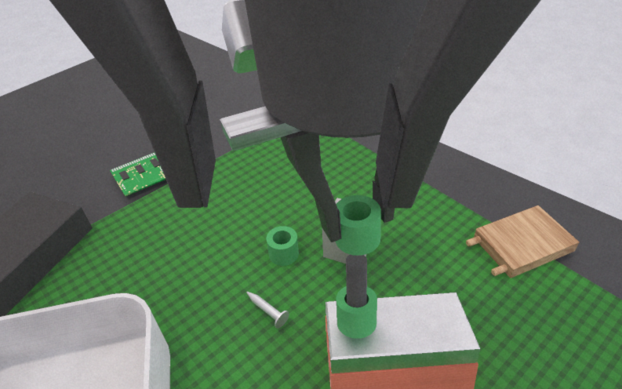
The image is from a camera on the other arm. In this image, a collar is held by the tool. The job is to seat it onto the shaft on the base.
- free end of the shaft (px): (356, 259)
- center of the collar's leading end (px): (357, 238)
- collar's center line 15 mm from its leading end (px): (356, 216)
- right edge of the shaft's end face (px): (367, 260)
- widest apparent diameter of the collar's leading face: 45 px
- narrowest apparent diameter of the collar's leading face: 33 px
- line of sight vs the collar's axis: 43°
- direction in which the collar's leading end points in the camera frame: [0.08, 0.76, 0.65]
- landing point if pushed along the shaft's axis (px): (357, 261)
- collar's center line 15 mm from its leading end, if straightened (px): (357, 212)
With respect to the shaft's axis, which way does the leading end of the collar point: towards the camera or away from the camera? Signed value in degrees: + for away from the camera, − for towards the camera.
9
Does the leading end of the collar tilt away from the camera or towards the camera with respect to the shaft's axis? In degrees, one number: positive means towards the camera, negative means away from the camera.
-9
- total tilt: 9°
